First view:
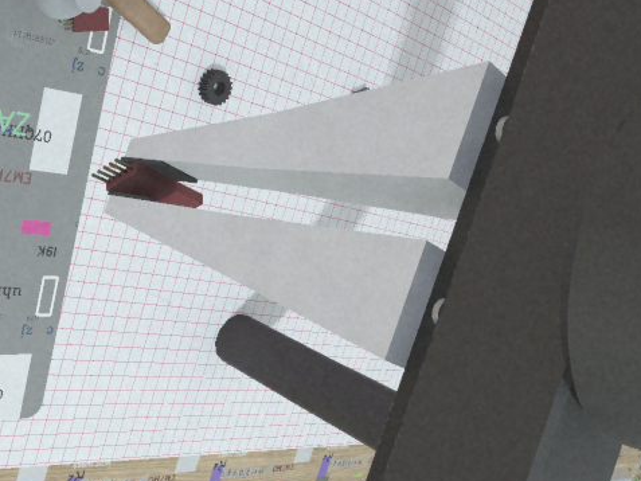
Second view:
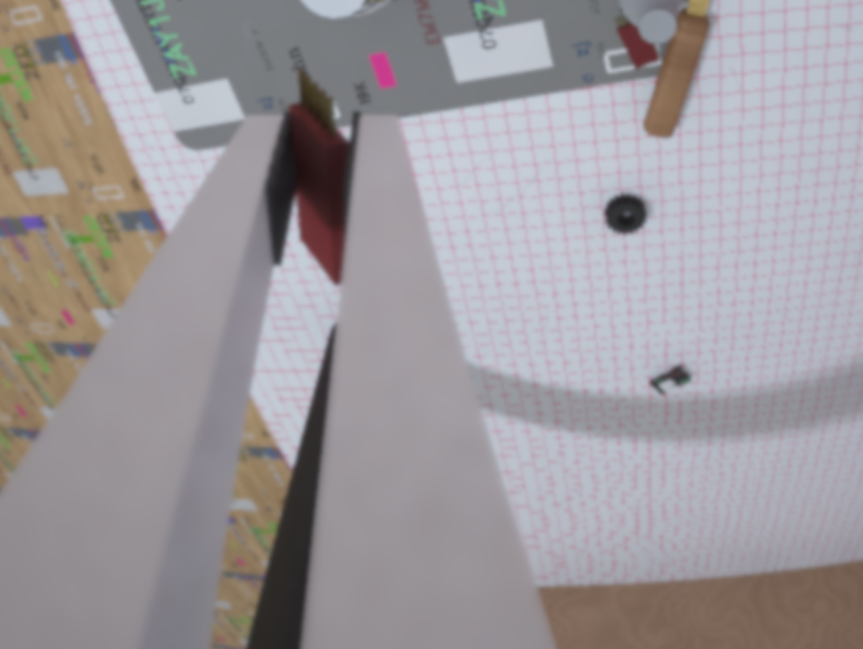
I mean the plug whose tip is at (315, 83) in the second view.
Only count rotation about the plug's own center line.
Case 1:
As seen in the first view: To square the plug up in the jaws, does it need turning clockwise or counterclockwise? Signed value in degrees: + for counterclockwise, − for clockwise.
-29
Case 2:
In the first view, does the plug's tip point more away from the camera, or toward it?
toward
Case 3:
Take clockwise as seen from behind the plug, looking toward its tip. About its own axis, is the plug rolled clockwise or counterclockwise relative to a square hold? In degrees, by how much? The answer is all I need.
clockwise, 29 degrees
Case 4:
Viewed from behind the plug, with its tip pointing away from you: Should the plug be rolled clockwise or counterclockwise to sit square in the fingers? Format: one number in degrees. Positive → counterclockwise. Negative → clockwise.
29
